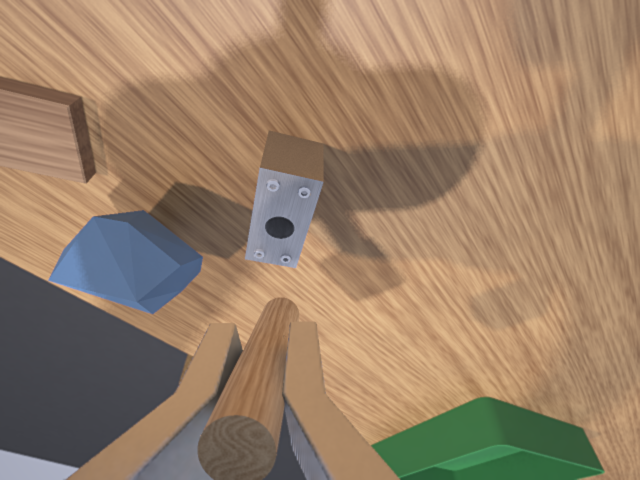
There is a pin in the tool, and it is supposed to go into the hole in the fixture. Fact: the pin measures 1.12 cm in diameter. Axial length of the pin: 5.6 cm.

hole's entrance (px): (279, 227)
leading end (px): (281, 315)
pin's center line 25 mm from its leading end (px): (269, 352)
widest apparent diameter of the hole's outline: 30 px
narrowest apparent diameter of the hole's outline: 22 px
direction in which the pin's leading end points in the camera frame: [0.00, -0.13, 0.99]
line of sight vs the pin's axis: 21°
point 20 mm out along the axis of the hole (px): (274, 266)
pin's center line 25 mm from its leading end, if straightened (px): (272, 399)
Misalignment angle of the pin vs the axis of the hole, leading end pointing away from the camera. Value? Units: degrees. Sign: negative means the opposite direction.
36
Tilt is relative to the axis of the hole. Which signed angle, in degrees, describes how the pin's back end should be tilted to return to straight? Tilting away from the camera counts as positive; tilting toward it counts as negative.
+36°
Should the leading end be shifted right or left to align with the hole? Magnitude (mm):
3.9 mm left
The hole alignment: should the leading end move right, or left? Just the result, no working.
left
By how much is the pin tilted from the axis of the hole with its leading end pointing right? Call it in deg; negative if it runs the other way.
5
